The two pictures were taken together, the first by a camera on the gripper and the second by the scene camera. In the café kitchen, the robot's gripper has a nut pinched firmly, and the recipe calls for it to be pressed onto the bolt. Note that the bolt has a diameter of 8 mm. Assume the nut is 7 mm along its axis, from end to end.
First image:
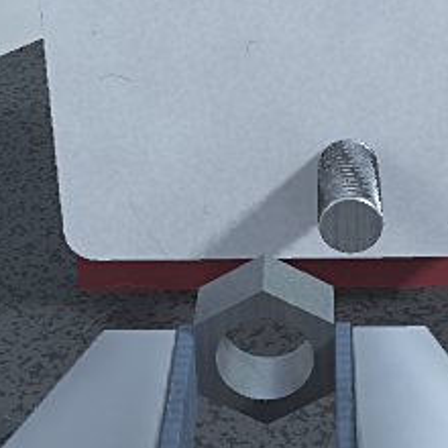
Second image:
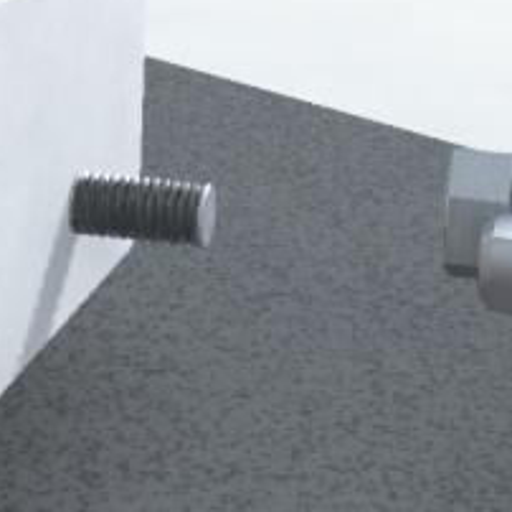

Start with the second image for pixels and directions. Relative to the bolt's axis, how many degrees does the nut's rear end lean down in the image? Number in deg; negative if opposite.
0
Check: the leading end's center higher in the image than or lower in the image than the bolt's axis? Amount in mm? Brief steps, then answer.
Leading end at (449, 212), bolt at (208, 216)
Gap along the axis ≈ 29.6 mm
Pushed straight on, it lands at (192, 185)
Its miss has a component of 28.7 px up in the image
Scale that way ≈ 8.63 px/mm
Offset = 28.7 / 8.63 = 3.3 mm
Answer: higher, 3.3 mm
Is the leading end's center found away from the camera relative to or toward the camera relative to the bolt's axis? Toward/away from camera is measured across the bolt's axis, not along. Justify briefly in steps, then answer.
The second image: leading end at (449, 212), bolt at (208, 216)
The first image: leading end at (267, 318), bolt at (350, 226)
Let g be the gap along the axis, d the offset away from the second image's camera, and s the offset downward in the second image
s ≈ -3.3 mm
In the second image it looks 26.7 mm out along the axis: 0.98 g + 0.21 d = 26.7
In the first image it looks -8.5 mm across the axis (right is positive): 0.94 d - 0.35 s = -8.5
Solving: g = 29.4 mm, d = -10.3 mm
Answer: toward
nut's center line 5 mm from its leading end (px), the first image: (265, 348)
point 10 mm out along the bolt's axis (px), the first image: (353, 269)
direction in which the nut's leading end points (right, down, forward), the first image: [-0.01, -0.41, 0.91]
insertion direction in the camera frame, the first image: [0.00, -0.41, 0.91]
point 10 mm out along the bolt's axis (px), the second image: (289, 224)
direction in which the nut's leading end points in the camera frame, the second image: [-0.98, -0.07, 0.19]
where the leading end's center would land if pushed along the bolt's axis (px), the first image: (275, 179)
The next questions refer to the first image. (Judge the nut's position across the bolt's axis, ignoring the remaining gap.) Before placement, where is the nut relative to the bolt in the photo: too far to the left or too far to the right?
It's too far to the left.
